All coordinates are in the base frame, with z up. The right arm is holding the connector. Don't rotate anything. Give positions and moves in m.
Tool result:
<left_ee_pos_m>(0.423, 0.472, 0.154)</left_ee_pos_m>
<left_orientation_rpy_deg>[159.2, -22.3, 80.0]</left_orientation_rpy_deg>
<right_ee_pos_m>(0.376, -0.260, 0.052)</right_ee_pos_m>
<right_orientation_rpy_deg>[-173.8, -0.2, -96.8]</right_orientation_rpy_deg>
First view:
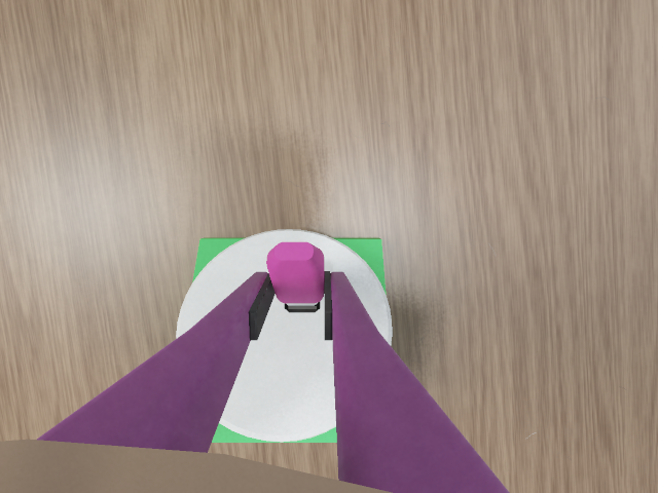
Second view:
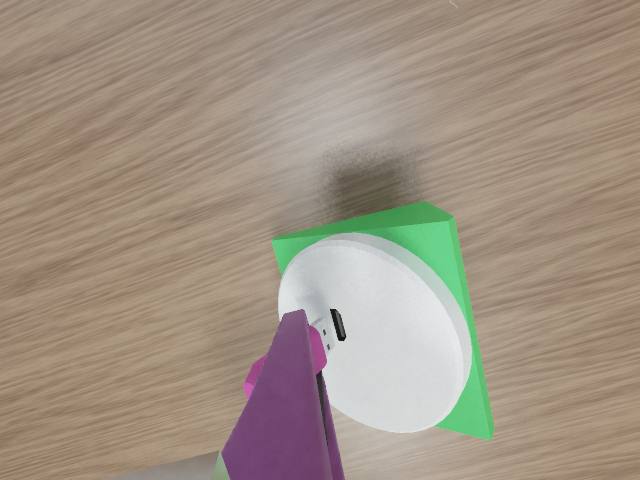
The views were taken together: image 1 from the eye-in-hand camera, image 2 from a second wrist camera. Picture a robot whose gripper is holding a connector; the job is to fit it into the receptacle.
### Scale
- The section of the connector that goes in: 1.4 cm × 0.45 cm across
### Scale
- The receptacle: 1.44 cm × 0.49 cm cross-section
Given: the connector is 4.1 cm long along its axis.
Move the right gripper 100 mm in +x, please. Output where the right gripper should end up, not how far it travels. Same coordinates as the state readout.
(0.476, -0.260, 0.052)
